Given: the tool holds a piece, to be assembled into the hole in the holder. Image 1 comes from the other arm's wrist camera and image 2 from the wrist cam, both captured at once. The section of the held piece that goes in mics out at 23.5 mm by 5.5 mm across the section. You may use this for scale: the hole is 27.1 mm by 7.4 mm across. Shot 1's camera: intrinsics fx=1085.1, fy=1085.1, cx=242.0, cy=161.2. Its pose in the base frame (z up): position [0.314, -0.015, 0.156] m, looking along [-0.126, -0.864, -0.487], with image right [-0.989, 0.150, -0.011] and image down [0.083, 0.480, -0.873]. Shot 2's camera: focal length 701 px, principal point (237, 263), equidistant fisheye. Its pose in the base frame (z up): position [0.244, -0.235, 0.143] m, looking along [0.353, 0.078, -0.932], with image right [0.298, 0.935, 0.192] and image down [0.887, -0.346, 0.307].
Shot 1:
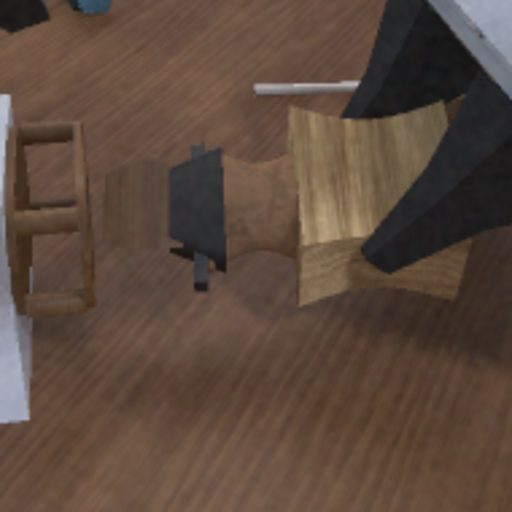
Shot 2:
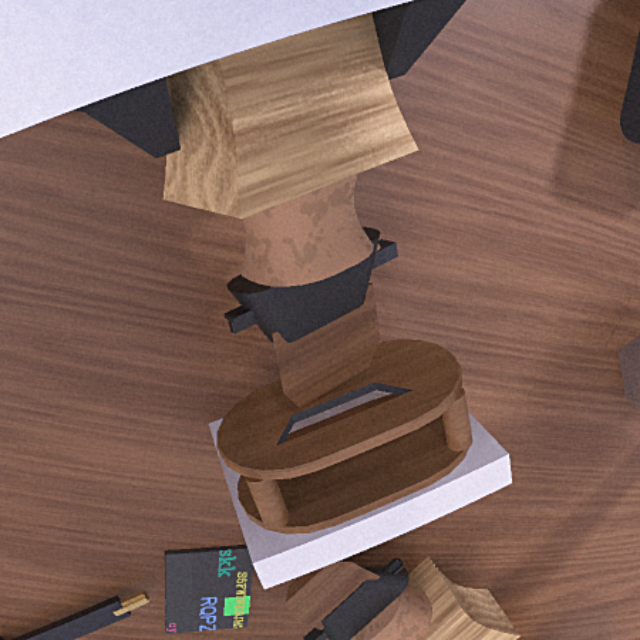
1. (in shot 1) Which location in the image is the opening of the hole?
(88, 197)
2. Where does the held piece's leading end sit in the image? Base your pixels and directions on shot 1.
(104, 212)
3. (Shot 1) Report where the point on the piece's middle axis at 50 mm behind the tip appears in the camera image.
(335, 204)
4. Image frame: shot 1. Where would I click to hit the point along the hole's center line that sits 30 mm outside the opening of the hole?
(227, 185)
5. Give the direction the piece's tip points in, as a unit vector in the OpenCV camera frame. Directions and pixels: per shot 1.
[-1.00, 0.04, -0.03]
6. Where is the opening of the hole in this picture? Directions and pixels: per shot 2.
(339, 408)
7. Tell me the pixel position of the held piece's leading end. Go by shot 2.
(328, 383)
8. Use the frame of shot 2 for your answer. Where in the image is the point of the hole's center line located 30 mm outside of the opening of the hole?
(297, 264)
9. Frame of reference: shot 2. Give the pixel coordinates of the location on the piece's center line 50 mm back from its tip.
(282, 121)
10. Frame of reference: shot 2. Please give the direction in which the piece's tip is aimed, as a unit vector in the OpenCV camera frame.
[0.20, 0.92, 0.35]
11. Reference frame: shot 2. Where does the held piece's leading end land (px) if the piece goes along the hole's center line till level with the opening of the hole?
(332, 397)
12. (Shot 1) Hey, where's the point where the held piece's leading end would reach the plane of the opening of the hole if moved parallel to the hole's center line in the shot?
(89, 213)
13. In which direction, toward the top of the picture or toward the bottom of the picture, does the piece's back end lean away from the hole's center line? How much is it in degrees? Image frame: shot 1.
Down, 3°
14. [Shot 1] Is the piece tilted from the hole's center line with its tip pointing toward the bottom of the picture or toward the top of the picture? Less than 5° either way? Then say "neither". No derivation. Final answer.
neither
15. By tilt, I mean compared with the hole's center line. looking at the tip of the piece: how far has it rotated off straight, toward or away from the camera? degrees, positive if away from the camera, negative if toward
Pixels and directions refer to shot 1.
+5°
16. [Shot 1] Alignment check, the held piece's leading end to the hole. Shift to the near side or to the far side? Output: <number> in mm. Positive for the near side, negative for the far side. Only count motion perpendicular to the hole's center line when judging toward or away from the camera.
2.2
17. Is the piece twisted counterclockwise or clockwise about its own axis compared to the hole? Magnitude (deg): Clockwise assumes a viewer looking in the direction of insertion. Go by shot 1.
Counterclockwise, 23°
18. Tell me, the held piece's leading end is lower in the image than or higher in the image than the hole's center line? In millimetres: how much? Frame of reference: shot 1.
Lower, 3.6 mm
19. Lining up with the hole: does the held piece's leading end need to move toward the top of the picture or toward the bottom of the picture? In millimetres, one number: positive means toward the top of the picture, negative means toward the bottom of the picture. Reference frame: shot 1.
3.6
